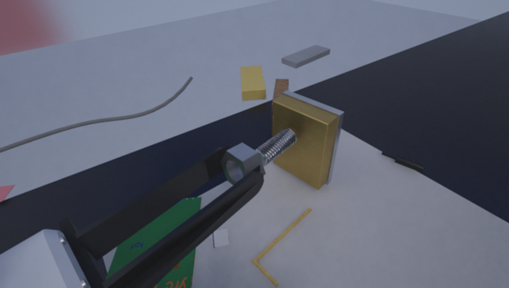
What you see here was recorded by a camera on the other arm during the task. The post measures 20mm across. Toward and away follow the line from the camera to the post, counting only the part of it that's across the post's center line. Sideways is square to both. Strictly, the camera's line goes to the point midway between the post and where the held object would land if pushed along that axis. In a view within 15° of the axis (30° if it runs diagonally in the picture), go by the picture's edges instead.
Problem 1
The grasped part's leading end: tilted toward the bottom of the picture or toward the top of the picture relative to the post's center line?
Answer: Down
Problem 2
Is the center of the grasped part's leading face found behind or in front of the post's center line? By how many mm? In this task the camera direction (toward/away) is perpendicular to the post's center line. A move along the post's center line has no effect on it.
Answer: In front, 35.8 mm
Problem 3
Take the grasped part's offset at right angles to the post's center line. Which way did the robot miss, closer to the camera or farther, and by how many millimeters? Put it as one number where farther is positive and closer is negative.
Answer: -35.8 mm
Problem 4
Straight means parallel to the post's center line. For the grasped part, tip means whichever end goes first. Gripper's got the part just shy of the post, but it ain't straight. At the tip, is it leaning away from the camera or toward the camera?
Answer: Away
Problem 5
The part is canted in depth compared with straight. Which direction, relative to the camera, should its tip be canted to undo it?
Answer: Toward the camera
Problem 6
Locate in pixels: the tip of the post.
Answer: (258, 158)
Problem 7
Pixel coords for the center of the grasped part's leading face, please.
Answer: (250, 162)
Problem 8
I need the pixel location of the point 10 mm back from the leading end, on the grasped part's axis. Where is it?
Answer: (241, 168)
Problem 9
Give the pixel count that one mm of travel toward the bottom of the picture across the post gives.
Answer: 1.0
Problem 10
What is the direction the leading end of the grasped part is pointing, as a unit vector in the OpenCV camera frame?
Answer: [0.71, -0.39, 0.59]
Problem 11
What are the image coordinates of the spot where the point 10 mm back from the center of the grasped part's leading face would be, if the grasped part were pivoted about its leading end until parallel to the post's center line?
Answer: (241, 169)
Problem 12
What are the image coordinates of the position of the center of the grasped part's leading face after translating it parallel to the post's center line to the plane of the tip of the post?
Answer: (274, 145)
